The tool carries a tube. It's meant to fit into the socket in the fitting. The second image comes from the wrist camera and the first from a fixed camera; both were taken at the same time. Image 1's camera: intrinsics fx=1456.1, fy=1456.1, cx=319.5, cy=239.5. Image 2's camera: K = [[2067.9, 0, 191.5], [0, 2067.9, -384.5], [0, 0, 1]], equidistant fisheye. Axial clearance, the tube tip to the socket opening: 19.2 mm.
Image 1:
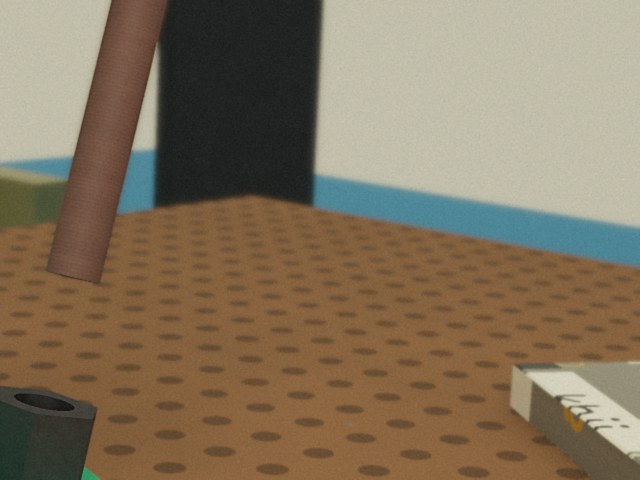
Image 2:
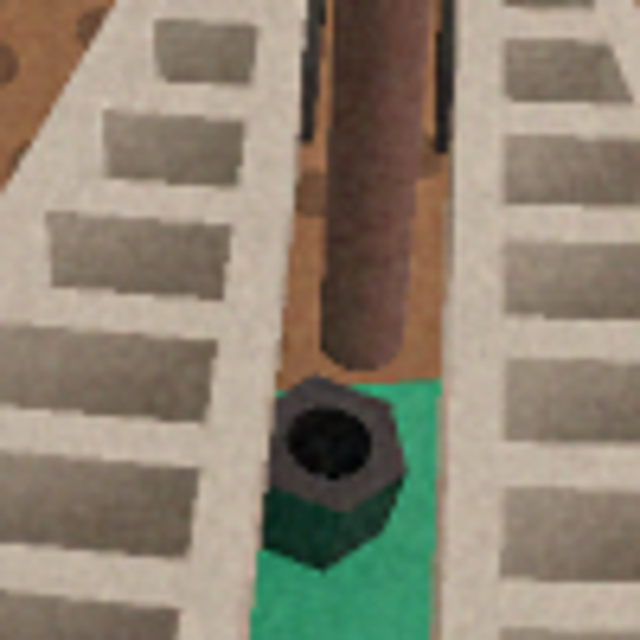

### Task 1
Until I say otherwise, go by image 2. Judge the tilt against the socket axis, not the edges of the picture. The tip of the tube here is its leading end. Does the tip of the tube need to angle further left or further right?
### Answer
Further left
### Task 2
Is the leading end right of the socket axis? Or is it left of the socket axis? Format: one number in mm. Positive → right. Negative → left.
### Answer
-0.1
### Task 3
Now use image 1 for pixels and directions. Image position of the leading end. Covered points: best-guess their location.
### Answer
(72, 277)
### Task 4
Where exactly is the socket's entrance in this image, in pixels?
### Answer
(44, 402)
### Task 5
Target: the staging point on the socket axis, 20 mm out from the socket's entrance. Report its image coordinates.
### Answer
(73, 272)
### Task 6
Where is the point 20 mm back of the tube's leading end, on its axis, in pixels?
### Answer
(103, 148)
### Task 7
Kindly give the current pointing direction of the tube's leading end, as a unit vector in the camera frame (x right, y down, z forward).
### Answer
[-0.22, 0.97, -0.08]
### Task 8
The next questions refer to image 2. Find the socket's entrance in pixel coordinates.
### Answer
(329, 442)
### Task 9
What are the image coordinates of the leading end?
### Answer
(361, 339)
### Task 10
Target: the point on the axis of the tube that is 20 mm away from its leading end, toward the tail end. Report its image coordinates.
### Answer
(370, 205)
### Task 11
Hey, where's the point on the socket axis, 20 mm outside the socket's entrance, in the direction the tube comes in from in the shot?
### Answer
(364, 335)
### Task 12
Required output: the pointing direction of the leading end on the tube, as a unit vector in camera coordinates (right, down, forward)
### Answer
[0.02, 0.85, 0.53]
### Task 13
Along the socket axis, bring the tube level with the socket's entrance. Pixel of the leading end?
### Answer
(327, 441)
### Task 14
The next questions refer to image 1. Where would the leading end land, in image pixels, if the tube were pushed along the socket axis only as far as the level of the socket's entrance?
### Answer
(44, 401)
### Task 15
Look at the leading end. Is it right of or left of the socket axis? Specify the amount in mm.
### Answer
0.0 mm
